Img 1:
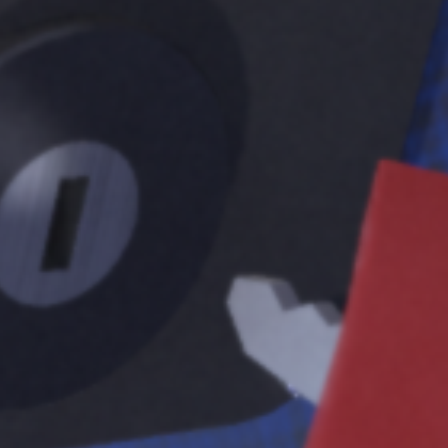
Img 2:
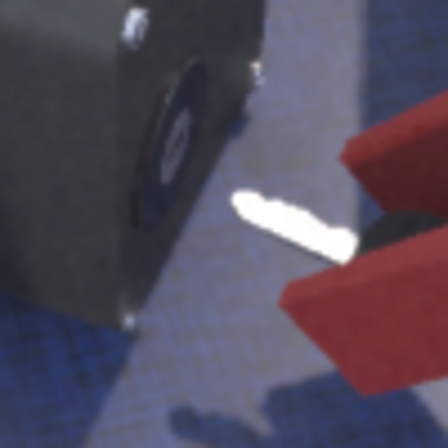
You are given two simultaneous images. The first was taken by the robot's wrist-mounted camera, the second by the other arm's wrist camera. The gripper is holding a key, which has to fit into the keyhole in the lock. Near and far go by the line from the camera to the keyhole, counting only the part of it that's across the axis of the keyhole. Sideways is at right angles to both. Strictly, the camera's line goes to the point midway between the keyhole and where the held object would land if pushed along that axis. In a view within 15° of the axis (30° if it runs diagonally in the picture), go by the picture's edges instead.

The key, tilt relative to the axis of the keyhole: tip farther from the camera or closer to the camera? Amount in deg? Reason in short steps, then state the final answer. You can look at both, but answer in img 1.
Tip at (241,288)
10 mm back along its center line: (338,359)
If it were straight, that would be at (333,350)
The difference has a component of 9.8 px farther from the camera
At about 9.53 px/mm, that's 9.8 / 9.53 = 1.0 mm
Its tail end leans asin(1.0 / 10) = 6° that way, so its tip points closer to the camera
=> closer, 6 degrees
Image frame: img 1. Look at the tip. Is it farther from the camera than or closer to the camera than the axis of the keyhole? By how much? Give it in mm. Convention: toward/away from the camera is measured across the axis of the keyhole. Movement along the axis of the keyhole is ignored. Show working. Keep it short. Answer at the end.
Img 1: tip at (241,288), keyhole at (64,224)
Img 2: tip at (234,199), keyhole at (175,147)
Let g be the gap along the axis, d the offset away from img 1's camera, and s the offset downward in img 1
s ≈ -3.2 mm
In img 1 it looks 12.5 mm out along the axis: 0.68 g + 0.73 d + 0.01 s = 12.5
In img 2 it looks 12.1 mm out along the axis: 0.97 g + 0.08 d - 0.22 s = 12.1
Solving: g = 11.2 mm, d = 6.7 mm
=> farther, 6.7 mm
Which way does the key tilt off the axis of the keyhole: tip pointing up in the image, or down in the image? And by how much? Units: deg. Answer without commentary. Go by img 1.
up, 2 degrees
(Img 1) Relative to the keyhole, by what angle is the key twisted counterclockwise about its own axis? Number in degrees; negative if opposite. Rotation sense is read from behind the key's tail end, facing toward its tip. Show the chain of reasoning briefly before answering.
Across its tip, its midline runs from (237,301) to (245,276)
Matched to the keyhole, that would run from (237,301) to (244,276)
So it's rolled about 2° clockwise
=> -2
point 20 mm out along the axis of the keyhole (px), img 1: (239,346)
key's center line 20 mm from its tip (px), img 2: (341,247)
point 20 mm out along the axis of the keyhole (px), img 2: (288,183)
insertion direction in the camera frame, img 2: [-0.92, -0.34, 0.16]
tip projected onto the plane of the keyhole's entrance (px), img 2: (173,179)
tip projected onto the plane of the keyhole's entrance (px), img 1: (146,225)
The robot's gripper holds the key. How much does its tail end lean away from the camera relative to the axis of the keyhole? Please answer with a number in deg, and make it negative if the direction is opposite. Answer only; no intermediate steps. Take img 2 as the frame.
1
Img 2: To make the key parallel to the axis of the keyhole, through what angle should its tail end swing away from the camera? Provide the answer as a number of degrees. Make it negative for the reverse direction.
-1
